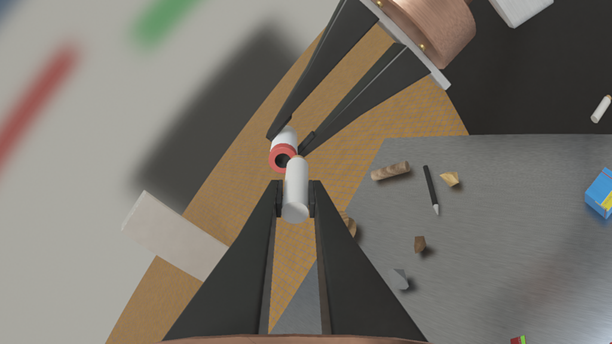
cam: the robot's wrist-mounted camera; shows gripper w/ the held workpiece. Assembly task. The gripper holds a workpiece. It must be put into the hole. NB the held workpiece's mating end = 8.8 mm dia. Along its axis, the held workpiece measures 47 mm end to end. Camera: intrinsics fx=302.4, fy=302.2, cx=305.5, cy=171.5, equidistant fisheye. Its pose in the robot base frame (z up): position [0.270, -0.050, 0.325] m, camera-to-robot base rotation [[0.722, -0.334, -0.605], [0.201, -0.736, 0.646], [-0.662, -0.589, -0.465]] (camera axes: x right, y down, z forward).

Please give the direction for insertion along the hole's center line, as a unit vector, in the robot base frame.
[-0.41, 0.90, -0.14]

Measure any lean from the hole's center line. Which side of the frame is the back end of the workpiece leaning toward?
Left

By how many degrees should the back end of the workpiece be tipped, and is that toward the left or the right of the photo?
1.5°, toward the right.

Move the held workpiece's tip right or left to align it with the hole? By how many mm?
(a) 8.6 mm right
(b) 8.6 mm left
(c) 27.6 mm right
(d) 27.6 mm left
b

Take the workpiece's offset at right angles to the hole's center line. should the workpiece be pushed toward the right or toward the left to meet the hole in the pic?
toward the left

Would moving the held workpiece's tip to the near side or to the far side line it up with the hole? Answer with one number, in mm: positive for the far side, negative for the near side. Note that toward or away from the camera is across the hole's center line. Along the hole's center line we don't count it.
0.9

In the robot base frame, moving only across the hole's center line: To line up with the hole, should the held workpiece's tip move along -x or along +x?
-x

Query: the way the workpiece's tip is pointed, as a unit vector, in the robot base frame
[-0.36, 0.93, -0.12]

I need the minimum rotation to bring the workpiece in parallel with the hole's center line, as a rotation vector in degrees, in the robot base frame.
[-1, 0, 3]

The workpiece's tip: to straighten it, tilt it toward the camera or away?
Away, by 3.4°.

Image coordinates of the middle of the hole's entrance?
(282, 160)

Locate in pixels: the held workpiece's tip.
(297, 161)

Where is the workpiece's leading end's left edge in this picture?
(290, 161)

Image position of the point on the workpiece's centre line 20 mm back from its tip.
(296, 180)

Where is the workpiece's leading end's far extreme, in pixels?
(297, 168)

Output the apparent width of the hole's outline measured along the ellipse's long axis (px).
16

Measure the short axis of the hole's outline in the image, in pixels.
15

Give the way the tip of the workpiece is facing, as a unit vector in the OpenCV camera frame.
[0.01, -0.49, 0.87]

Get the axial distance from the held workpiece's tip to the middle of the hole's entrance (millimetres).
2.2

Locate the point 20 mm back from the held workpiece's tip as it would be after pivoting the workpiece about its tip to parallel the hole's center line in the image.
(297, 178)

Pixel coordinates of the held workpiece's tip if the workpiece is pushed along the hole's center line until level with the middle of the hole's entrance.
(297, 160)
